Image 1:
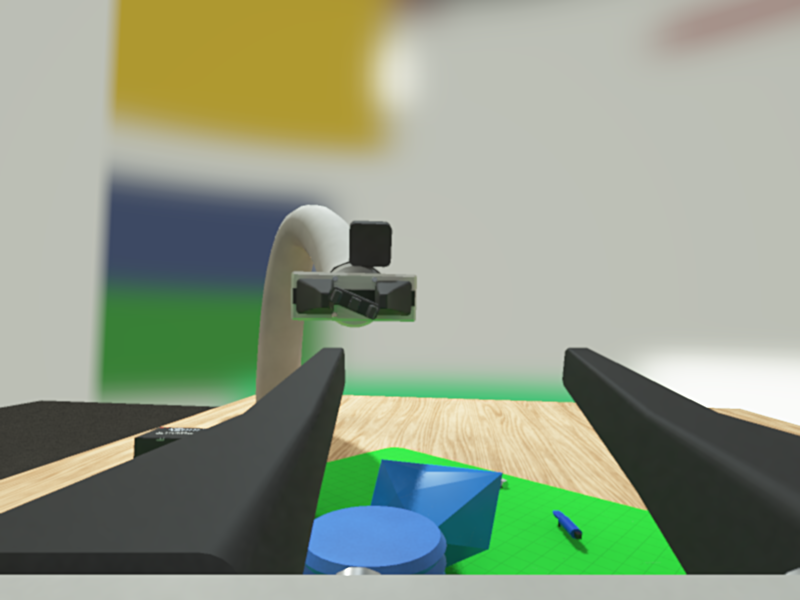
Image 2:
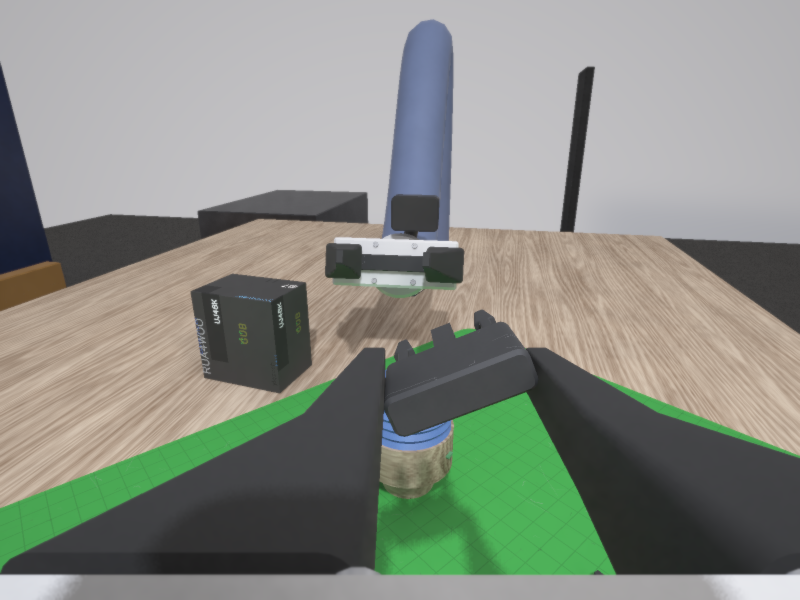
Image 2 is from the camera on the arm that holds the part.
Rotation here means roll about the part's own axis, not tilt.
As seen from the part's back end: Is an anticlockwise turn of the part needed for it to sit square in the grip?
no
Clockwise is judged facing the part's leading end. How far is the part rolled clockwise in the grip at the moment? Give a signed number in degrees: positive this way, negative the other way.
23
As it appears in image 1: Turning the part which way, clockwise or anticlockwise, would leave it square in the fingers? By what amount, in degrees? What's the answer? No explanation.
anticlockwise, 23 degrees
